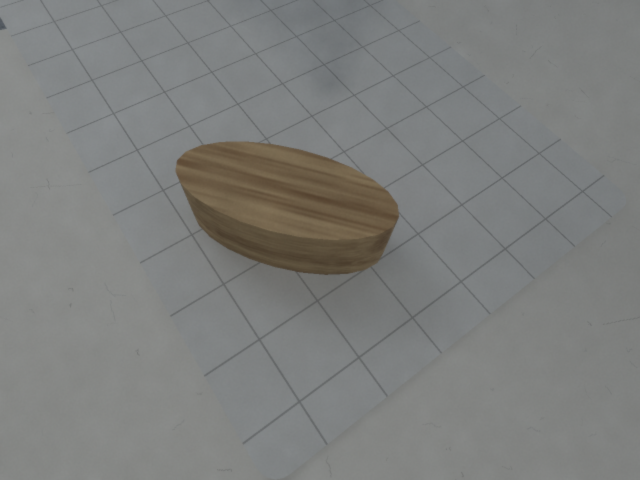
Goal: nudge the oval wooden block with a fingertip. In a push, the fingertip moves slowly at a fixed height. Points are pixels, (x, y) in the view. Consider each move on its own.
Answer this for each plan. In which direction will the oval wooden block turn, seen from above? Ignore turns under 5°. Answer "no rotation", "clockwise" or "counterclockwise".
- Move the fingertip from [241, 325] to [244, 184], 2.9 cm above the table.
clockwise
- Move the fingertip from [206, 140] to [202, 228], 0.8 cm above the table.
counterclockwise
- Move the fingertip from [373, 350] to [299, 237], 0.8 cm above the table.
counterclockwise
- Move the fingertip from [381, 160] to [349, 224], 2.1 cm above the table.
clockwise
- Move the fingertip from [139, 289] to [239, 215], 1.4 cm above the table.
clockwise
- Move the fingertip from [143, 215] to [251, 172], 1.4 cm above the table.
clockwise
